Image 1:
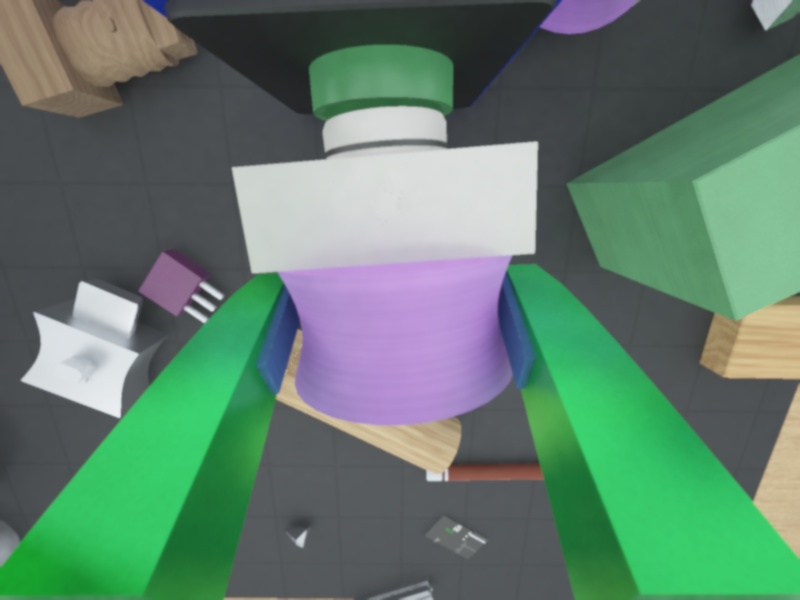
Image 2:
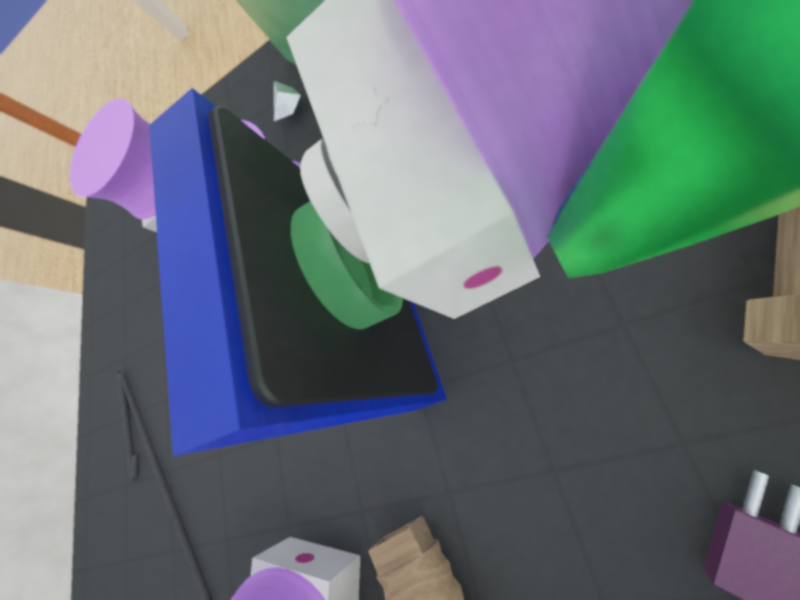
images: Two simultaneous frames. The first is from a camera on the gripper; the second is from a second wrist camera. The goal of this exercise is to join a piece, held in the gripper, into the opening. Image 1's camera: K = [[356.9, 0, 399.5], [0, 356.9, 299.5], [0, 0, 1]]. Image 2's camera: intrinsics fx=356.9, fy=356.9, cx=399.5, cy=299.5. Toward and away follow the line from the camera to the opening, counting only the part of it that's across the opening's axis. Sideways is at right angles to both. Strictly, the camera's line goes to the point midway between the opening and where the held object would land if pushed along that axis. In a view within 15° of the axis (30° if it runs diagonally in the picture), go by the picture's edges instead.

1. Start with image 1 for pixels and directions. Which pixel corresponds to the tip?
[384, 122]
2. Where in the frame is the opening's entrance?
[383, 113]
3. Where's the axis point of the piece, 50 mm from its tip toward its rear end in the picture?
[400, 326]
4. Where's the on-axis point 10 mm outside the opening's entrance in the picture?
[385, 152]
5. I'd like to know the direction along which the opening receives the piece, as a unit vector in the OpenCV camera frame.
[-0.03, -0.95, -0.30]
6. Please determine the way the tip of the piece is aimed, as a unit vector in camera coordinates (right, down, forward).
[-0.08, -0.96, -0.27]
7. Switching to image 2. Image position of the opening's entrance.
[367, 251]
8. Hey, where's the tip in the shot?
[343, 210]
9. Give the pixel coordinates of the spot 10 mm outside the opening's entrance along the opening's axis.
[398, 234]
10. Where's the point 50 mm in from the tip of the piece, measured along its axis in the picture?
[562, 61]
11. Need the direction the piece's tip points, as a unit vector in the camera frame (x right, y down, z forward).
[-0.83, 0.45, 0.33]
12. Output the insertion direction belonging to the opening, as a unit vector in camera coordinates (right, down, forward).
[-0.86, 0.40, 0.31]
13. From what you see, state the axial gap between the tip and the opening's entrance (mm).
5.2 mm
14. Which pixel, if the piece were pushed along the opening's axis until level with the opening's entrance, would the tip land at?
[325, 221]
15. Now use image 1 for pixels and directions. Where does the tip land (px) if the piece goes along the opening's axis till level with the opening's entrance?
[382, 96]
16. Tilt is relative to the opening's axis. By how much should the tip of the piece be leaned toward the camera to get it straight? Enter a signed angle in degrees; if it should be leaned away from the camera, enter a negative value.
2°
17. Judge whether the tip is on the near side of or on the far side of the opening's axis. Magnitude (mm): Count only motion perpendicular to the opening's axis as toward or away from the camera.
Near side, 19.0 mm
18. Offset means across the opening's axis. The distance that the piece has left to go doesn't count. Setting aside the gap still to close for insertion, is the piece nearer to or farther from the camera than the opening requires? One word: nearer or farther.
nearer
